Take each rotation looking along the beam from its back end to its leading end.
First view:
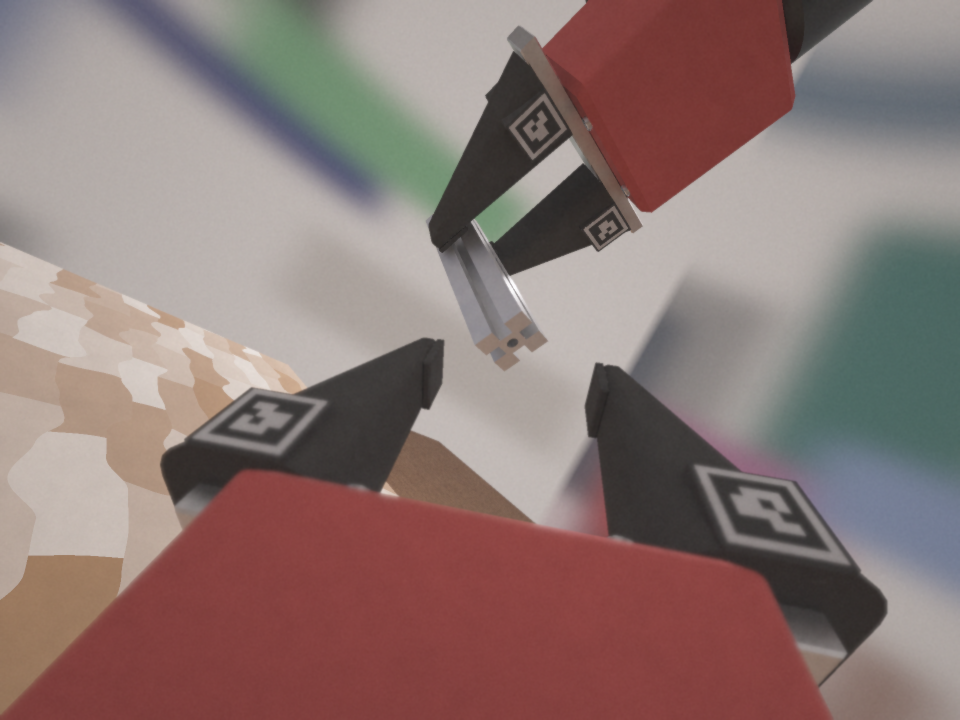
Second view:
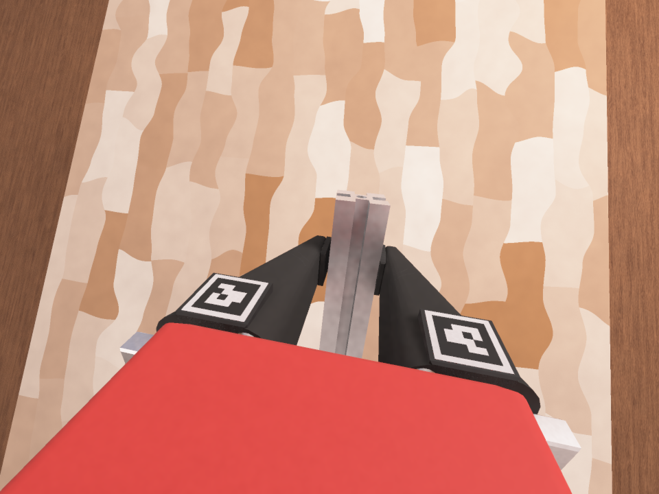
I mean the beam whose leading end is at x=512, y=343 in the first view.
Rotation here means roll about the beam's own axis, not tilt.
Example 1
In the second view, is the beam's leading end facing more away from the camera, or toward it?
Away

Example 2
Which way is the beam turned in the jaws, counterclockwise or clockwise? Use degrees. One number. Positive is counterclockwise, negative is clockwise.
5
